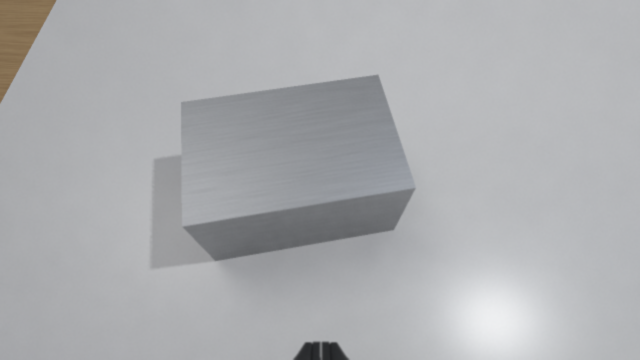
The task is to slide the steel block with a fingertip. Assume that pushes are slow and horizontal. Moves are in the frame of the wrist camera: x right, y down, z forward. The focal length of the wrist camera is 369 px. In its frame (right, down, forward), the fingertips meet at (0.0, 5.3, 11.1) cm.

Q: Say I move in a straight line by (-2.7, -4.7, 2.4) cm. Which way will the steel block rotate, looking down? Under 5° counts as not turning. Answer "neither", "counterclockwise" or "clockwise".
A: clockwise

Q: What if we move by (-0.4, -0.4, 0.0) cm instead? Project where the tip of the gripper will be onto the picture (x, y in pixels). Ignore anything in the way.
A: (308, 344)
